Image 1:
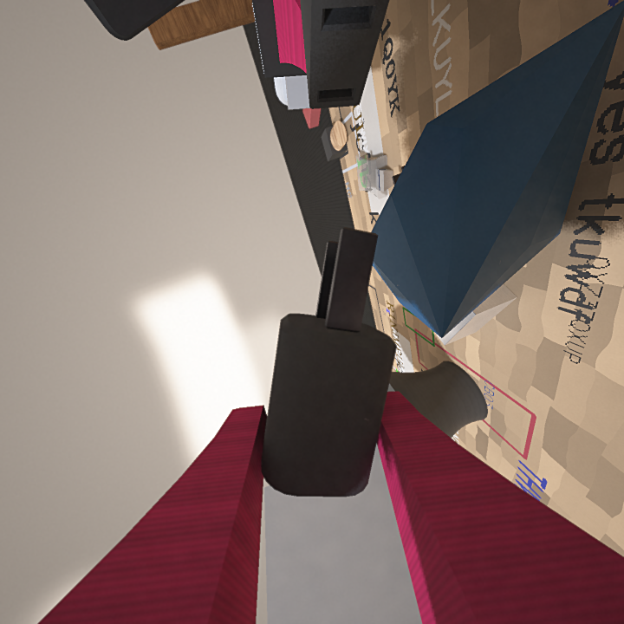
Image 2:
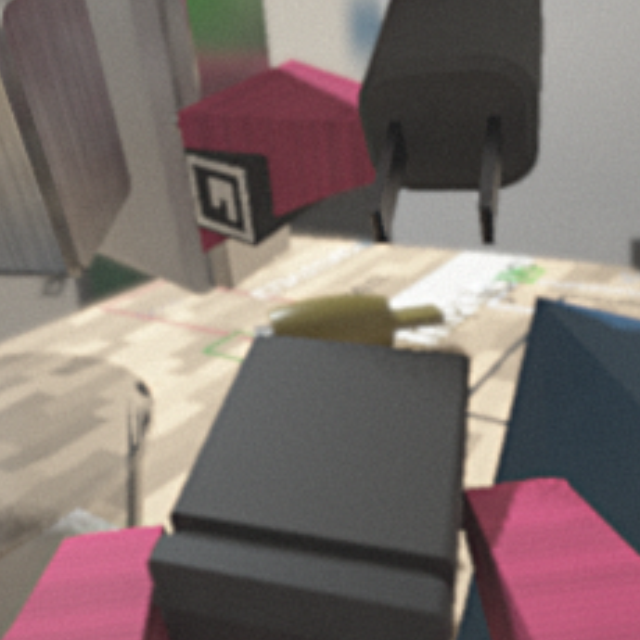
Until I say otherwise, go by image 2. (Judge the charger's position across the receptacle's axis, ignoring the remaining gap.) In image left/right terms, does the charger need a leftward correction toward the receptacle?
Yes
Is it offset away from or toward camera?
Toward
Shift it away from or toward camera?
Away
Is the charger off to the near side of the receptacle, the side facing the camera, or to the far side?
near
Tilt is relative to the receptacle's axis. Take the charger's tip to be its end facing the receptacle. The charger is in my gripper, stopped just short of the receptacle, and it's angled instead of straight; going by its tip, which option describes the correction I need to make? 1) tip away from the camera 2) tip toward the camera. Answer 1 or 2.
2
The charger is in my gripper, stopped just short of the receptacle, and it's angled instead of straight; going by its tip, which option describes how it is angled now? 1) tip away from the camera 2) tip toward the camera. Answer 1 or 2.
1
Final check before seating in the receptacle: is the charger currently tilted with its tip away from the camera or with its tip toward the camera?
It is tilted with its tip 14.3° away from the camera.
